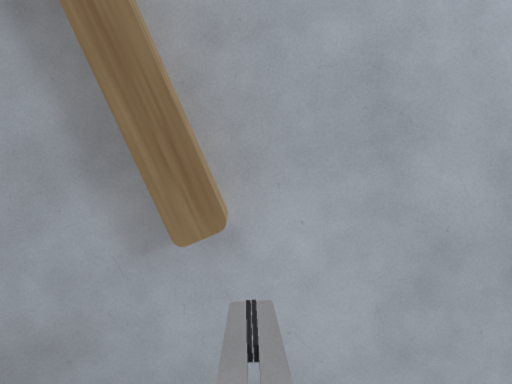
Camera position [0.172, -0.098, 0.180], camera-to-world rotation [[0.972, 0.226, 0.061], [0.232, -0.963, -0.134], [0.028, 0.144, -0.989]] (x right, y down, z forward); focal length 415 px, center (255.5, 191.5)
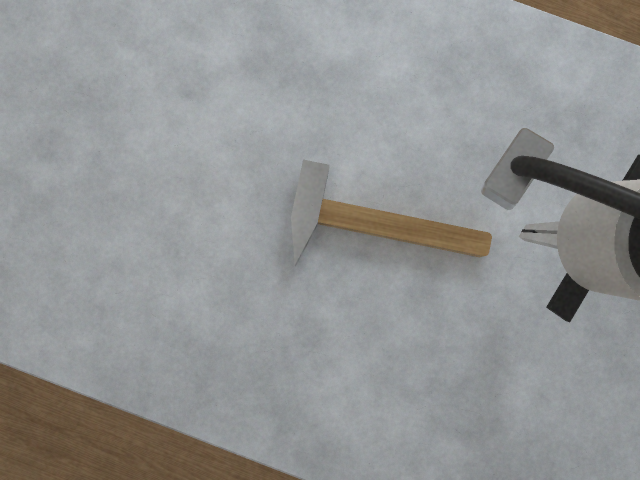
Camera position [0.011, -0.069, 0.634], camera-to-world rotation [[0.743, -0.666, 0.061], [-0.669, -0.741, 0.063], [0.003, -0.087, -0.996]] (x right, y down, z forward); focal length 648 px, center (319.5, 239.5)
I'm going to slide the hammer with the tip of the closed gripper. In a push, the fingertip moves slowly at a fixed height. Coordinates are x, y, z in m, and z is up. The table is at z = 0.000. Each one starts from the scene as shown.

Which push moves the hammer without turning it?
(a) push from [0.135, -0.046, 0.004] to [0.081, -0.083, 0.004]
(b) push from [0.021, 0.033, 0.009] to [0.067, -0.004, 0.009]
(b)

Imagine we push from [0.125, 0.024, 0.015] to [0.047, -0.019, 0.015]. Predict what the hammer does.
It slides, and turns clockwise by about 25° (seen from above).

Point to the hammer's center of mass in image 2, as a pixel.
[317, 207]
